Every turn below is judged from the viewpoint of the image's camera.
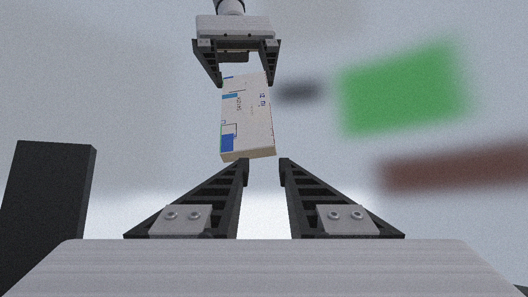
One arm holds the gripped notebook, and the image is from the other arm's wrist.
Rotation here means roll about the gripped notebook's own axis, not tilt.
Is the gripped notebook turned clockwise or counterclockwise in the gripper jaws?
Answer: counterclockwise
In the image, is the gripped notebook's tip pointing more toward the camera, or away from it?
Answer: toward
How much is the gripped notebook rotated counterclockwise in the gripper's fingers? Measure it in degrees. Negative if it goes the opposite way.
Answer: 15
